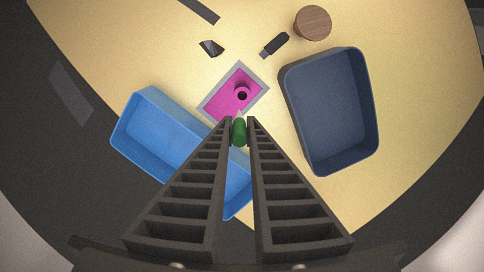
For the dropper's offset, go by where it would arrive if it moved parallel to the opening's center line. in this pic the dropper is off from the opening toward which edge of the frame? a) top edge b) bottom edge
b
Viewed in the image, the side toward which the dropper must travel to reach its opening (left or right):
Right
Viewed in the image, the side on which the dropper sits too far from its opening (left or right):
Left
